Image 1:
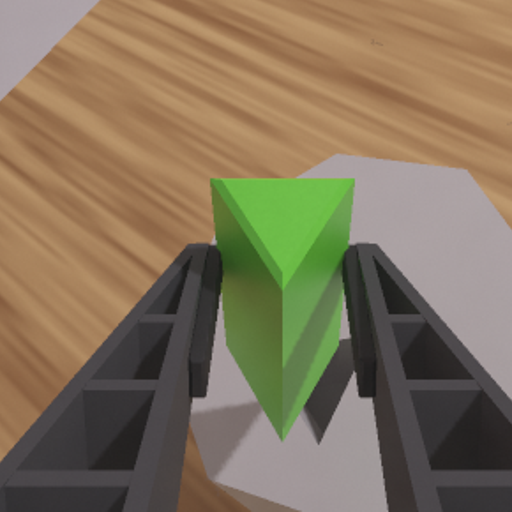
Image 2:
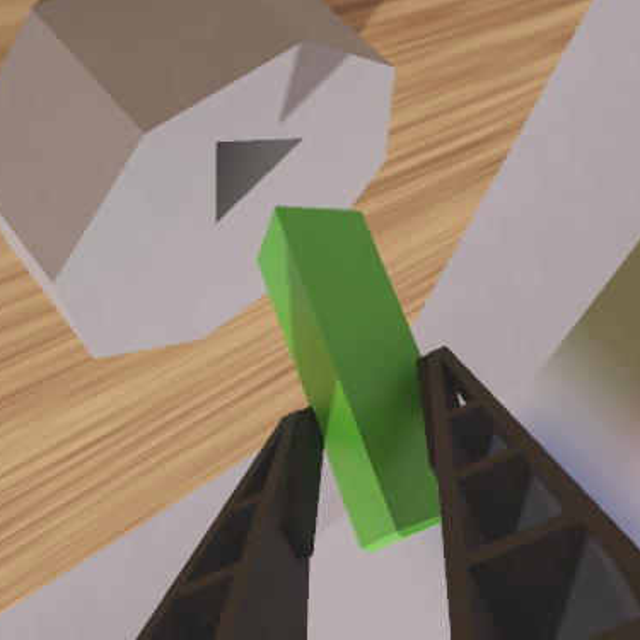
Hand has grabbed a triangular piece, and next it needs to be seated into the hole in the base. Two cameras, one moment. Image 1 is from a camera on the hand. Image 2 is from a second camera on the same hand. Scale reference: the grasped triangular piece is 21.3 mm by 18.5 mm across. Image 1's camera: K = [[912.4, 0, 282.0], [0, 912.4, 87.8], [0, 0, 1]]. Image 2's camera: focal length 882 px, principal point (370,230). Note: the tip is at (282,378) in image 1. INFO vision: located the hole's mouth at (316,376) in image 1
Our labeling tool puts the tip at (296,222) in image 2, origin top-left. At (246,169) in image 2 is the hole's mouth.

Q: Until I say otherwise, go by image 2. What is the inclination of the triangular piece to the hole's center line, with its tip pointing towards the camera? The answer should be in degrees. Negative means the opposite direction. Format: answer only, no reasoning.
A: 2
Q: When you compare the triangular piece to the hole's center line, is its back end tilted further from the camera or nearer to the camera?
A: further
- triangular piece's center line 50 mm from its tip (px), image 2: (402,498)
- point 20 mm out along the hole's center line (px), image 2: (311,238)
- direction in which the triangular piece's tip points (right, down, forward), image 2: [-0.36, -0.87, 0.33]
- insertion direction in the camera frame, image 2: [-0.65, -0.66, 0.37]
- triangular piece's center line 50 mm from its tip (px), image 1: (282,230)
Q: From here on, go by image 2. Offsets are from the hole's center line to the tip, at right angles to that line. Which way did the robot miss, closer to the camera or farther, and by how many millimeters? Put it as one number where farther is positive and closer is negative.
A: -8.3 mm
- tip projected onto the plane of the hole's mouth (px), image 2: (230,152)
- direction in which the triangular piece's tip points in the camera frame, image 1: [0.00, 0.67, 0.74]
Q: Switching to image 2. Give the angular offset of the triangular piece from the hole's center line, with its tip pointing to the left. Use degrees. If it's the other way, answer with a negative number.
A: -21
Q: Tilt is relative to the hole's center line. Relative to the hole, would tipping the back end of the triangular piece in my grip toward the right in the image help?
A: Yes
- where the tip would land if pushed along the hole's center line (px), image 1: (316,415)
